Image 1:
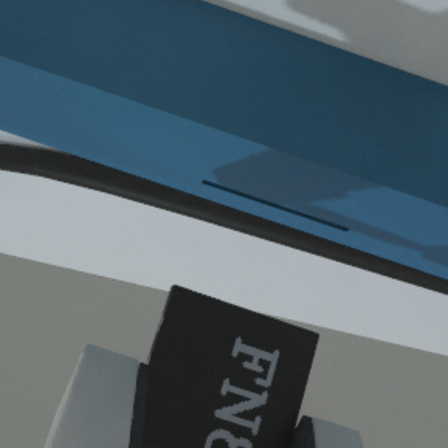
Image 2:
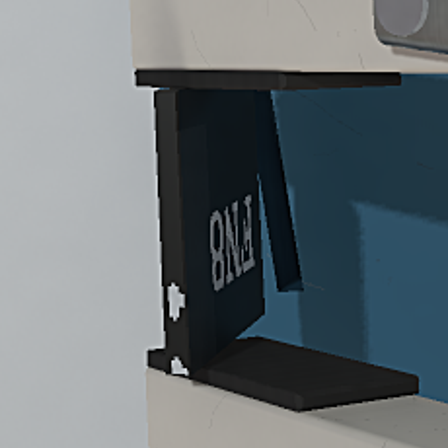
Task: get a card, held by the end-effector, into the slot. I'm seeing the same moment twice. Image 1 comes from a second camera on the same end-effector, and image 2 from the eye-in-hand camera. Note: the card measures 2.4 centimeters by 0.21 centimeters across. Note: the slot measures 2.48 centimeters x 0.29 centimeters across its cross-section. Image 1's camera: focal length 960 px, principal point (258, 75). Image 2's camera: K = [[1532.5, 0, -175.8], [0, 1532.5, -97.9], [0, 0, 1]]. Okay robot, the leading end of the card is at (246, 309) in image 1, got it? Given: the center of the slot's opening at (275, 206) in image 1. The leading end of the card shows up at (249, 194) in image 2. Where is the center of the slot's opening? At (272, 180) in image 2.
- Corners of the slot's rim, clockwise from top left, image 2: (242, 73), (267, 70), (303, 290), (277, 292)
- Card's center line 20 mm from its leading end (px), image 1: (206, 444)
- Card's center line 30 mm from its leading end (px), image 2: (177, 229)
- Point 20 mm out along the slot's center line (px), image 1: (239, 330)
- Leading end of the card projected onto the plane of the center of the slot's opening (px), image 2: (280, 180)
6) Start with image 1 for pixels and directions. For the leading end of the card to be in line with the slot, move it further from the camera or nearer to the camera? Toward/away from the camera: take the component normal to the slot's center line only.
Further
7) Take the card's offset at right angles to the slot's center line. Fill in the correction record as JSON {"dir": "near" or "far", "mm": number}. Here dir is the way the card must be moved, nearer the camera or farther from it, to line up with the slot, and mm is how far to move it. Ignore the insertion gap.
{"dir": "far", "mm": 0.8}
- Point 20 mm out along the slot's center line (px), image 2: (234, 198)
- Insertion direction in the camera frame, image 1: [0.28, -0.90, 0.34]
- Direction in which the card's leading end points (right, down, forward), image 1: [0.28, -0.90, 0.34]
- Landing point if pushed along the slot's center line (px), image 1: (277, 205)
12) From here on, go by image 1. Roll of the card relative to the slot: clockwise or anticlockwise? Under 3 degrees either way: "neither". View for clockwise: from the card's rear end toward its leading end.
Clockwise
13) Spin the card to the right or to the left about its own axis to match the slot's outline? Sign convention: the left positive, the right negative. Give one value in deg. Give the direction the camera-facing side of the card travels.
+6
